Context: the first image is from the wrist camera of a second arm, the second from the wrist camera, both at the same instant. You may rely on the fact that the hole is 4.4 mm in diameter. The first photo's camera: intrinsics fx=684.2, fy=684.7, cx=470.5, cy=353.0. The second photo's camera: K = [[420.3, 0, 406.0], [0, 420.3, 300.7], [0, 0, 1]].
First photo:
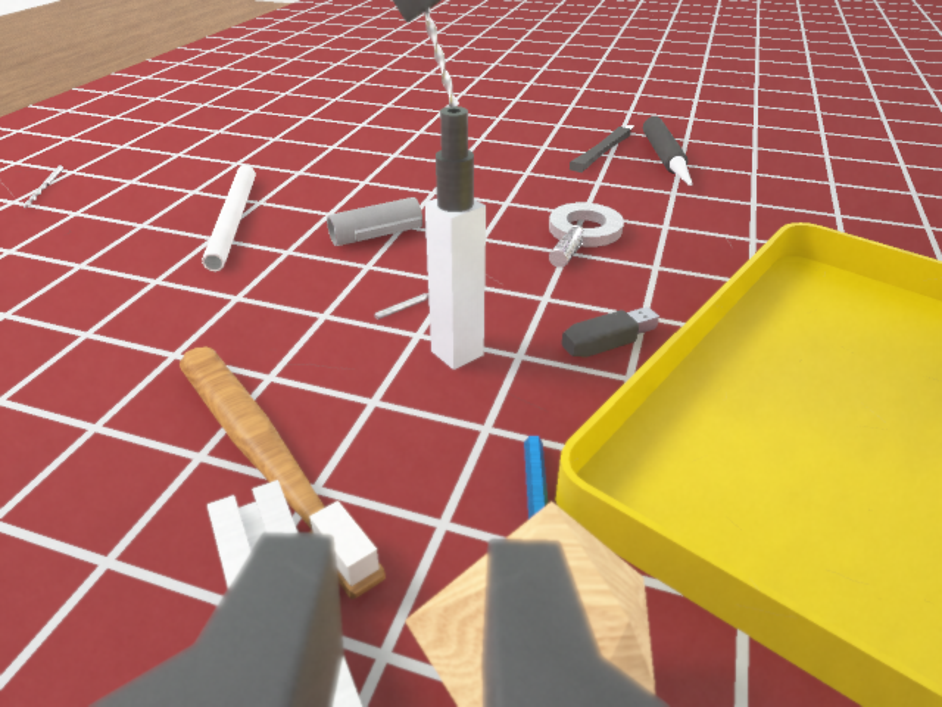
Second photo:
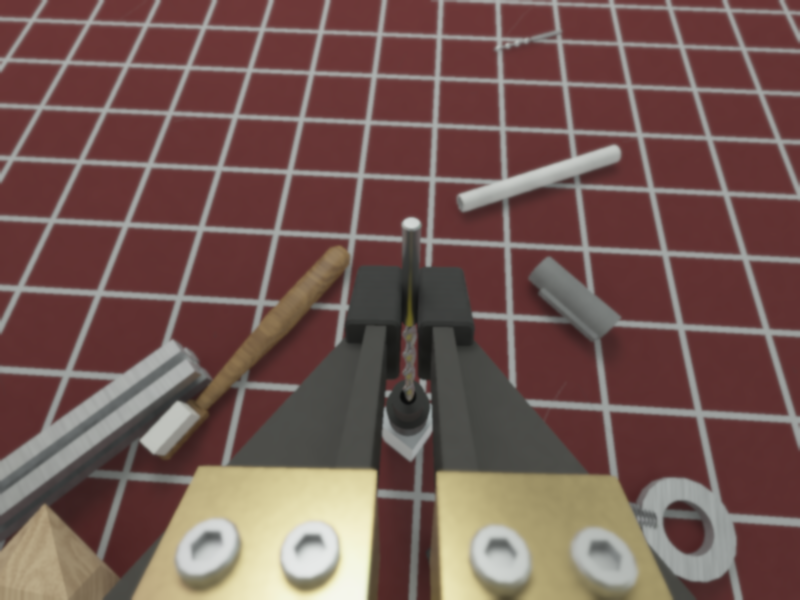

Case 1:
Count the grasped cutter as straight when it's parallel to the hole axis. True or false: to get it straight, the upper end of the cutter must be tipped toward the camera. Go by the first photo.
True

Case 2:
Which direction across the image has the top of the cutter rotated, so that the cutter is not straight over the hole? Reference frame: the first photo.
Left

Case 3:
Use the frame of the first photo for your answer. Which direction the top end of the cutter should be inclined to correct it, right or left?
It should be inclined to the right.

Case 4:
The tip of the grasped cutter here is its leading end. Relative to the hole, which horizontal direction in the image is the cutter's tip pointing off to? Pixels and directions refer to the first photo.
Right
